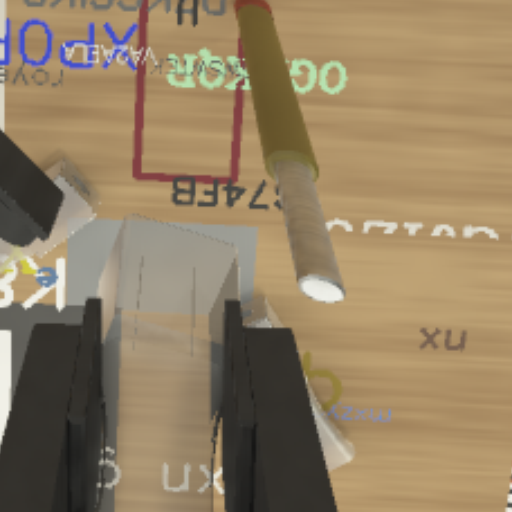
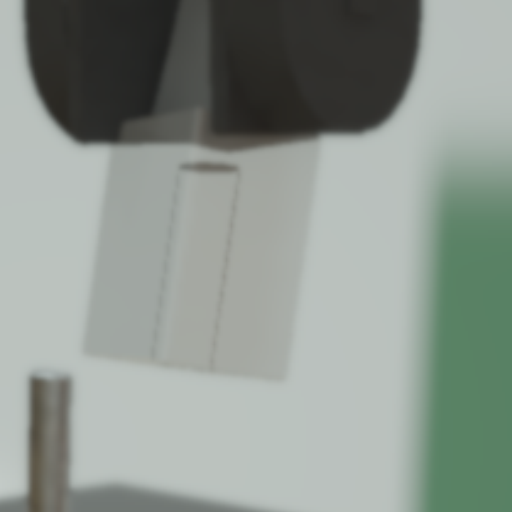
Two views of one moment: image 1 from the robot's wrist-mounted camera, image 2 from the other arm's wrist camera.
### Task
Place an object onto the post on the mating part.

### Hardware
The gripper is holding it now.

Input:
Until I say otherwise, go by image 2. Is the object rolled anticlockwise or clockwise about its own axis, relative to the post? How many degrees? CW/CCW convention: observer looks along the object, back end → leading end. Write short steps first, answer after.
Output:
Across its leading end, its midline runs from (117, 359) to (240, 377)
Matched to the post, that would run from (118, 359) to (240, 377)
So it's rolled about 1° clockwise
=> clockwise, 1°
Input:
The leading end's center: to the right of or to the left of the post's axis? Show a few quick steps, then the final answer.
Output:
Leading end at (180, 368), post at (50, 371)
Gap along the axis ≈ 1.8 mm
Pushed straight on, it lands at (179, 391)
Its miss has a component of 129.0 px to the right
Scale that way ≈ 12.03 px/mm
Offset = 129.0 / 12.03 = 10.7 mm
=> right
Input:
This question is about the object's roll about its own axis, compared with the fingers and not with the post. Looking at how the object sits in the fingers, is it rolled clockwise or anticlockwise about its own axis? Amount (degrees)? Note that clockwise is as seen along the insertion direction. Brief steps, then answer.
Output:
Across its leading end, its midline runs from (117, 359) to (240, 377)
Square in the fingers, that would run from (132, 360) to (225, 375)
So it's rolled about 19° clockwise
=> clockwise, 19°
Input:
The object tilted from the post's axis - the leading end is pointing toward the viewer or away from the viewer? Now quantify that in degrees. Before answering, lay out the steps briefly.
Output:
If it were straight, the object would be seen about 85° from end-on
It's seen about 91° from end-on
Its back end leans 91 - 85 = 6° away from the viewer, so its leading end points toward the viewer
=> toward, 6°
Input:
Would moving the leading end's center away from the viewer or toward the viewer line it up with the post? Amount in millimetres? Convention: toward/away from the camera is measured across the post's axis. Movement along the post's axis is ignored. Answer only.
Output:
away, 15.6 mm
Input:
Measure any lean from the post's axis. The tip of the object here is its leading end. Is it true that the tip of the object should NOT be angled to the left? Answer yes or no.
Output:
yes
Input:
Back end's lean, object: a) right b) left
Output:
a
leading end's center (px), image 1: (167, 264)
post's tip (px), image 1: (322, 290)
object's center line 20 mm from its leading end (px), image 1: (161, 384)
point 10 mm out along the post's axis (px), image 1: (333, 335)
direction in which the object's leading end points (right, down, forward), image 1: [0.05, -0.40, 0.91]
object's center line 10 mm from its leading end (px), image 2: (198, 240)
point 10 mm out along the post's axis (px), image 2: (52, 257)
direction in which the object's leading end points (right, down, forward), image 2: [-0.14, 0.99, 0.04]
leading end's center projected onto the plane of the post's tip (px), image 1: (167, 257)
